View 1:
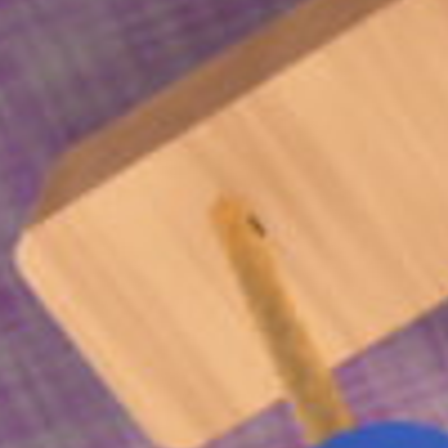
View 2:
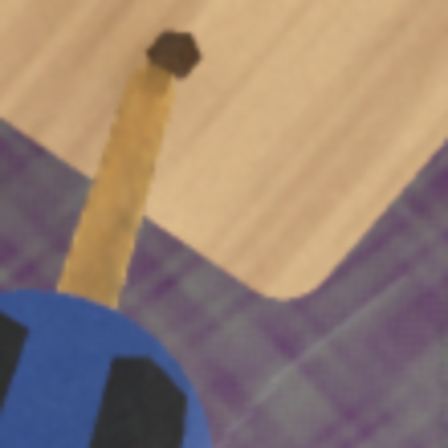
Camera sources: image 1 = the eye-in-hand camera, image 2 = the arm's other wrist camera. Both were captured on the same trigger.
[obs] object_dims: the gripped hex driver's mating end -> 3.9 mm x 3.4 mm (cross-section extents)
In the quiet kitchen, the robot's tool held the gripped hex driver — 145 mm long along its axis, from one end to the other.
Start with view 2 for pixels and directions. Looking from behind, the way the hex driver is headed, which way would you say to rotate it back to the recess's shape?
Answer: Counterclockwise.
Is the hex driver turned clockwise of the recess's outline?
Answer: Yes.
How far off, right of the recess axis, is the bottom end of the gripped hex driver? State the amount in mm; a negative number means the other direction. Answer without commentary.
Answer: -2
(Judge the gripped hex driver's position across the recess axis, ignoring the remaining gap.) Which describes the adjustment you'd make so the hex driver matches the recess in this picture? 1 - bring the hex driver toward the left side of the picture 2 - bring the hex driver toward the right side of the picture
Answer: 2
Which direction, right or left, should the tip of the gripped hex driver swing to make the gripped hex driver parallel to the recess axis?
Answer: left
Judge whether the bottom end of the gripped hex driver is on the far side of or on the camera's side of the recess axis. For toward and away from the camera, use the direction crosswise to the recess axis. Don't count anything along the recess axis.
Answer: far side
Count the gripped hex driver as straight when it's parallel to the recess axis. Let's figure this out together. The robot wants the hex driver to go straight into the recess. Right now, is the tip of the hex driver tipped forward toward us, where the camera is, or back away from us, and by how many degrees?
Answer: Back away from us, 12 degrees.
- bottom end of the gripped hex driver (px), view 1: (225, 212)
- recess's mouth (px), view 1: (242, 232)
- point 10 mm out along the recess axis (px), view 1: (234, 270)
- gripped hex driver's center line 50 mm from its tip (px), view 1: (303, 376)
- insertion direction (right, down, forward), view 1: [-0.03, -0.34, 0.94]
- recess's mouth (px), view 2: (173, 54)
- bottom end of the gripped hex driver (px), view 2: (151, 85)
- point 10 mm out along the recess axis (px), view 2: (186, 107)
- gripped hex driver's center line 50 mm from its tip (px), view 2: (95, 268)
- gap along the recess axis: 1 mm
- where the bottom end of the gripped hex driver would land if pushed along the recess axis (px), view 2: (151, 83)
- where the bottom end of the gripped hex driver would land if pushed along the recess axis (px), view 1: (226, 210)
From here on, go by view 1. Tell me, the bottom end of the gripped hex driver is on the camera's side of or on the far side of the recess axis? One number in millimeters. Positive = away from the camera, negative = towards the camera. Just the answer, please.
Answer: -2
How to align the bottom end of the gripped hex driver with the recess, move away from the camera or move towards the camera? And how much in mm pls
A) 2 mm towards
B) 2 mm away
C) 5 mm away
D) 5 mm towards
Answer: B
